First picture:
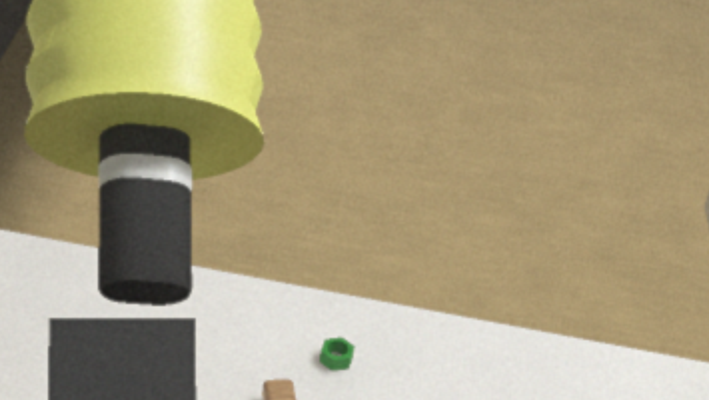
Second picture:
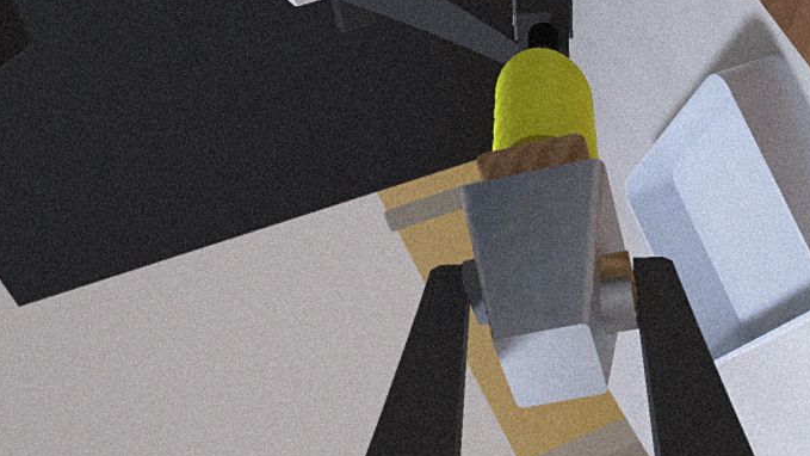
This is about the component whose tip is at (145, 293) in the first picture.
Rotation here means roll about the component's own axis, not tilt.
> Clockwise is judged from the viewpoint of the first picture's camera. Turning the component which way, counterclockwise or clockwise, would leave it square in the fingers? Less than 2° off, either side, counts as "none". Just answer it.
counterclockwise
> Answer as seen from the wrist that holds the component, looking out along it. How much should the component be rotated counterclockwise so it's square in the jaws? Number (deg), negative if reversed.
-11
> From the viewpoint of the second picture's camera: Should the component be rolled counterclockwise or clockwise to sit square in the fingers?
clockwise
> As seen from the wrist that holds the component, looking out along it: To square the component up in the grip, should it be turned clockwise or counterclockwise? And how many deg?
clockwise, 11°
